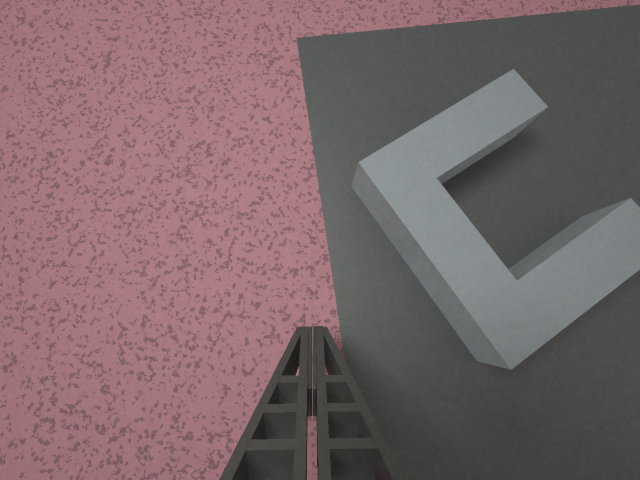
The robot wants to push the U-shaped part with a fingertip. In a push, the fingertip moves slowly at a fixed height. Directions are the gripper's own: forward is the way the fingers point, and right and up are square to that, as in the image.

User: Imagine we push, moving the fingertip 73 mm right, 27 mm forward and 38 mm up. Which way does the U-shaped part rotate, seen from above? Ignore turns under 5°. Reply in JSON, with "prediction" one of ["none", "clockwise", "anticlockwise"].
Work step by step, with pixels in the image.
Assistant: The push goes from (312, 339) to (472, 230).
In the image, it goes mostly right.
The center of mass is at (483, 220).
The push's line passes through the center of mass.
Pushing right, through the center of mass, slides it with almost no turn.
Answer: {"prediction": "none"}
